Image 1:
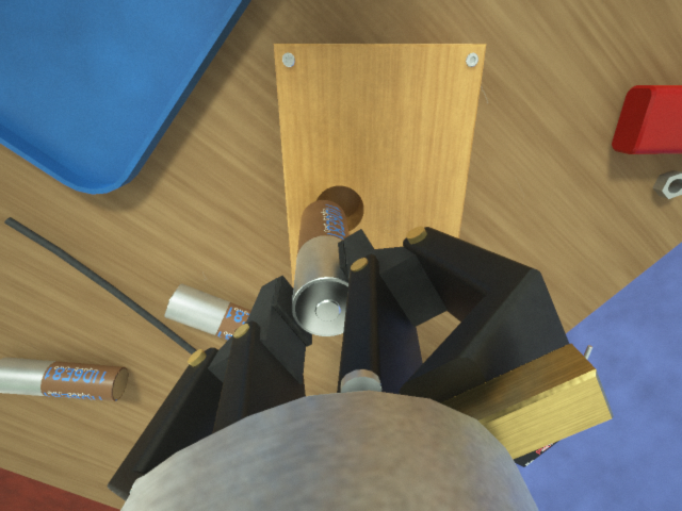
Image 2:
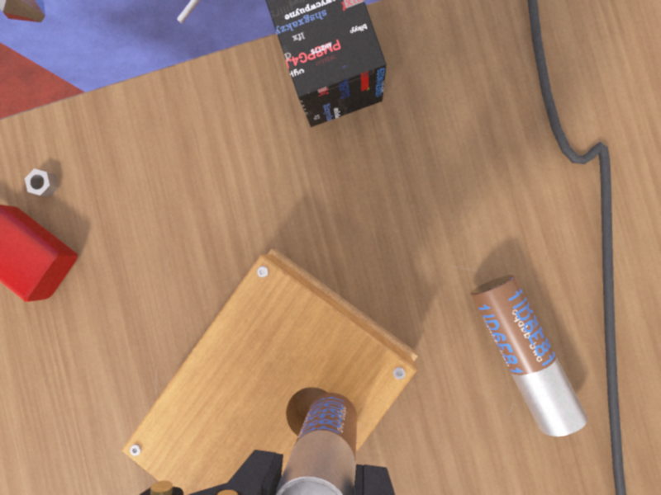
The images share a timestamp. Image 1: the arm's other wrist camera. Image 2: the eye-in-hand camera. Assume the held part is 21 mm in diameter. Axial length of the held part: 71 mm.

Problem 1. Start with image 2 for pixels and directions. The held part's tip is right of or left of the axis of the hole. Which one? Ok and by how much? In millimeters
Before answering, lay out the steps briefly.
Tip at (332, 417), hole at (312, 414)
Gap along the axis ≈ 1.8 mm
Pushed straight in, it lands at (332, 416)
Its miss has a component of 20.2 px right
Scale that way ≈ 2.36 px/mm
Offset = 20.2 / 2.36 = 8.6 mm
So: 8.6 mm right
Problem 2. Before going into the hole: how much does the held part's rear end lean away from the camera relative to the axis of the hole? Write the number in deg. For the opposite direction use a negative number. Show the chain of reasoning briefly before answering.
If it were straight, the held part would be seen about 22° from end-on
It's seen about 20° from end-on
Its rear end leans 22 - 20 = 2° closer to the camera, so its tip points farther from the camera
So: -2
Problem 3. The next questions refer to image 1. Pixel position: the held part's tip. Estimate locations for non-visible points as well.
(323, 221)
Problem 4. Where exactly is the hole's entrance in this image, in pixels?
(339, 210)
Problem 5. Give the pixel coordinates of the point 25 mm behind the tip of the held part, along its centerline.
(324, 244)
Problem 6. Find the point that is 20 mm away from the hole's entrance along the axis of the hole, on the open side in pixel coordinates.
(340, 225)
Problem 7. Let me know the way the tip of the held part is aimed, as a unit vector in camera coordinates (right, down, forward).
[-0.07, -0.46, 0.88]
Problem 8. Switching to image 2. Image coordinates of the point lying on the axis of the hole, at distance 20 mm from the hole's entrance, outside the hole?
(305, 435)
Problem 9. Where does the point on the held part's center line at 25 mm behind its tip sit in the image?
(326, 443)
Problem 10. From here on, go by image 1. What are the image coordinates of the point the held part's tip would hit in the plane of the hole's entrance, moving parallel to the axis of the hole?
(323, 220)
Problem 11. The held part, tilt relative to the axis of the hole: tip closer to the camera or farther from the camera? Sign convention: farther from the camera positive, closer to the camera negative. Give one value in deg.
-2
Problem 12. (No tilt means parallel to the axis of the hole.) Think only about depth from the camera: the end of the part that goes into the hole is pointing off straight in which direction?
Toward the camera
